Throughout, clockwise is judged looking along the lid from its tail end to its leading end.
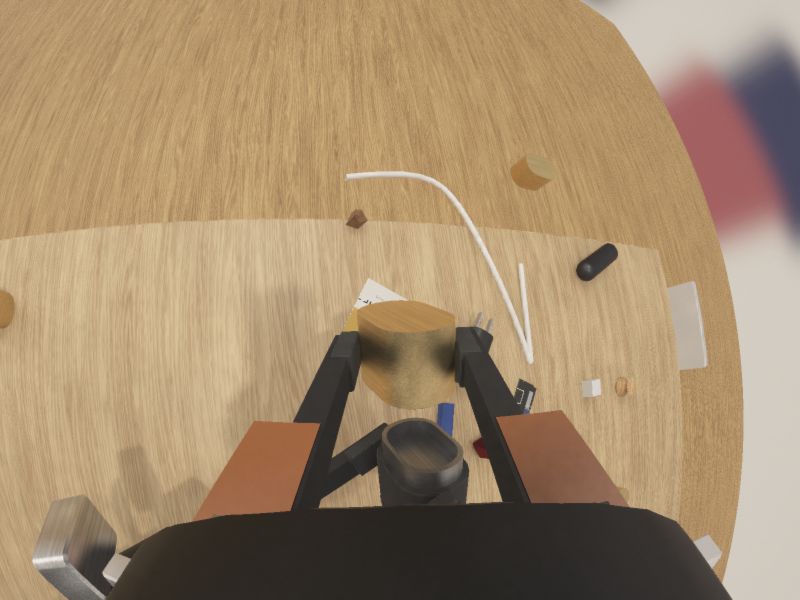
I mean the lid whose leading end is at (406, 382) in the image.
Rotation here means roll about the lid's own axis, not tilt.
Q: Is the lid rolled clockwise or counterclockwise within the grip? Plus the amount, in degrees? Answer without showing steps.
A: Counterclockwise, 29°
